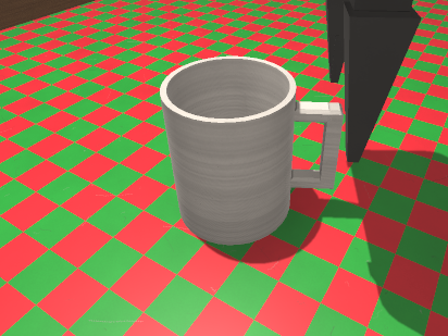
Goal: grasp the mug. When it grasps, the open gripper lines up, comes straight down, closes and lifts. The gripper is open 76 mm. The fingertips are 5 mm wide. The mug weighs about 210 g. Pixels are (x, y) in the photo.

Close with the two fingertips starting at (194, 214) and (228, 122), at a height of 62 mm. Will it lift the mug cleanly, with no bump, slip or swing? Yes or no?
Yes
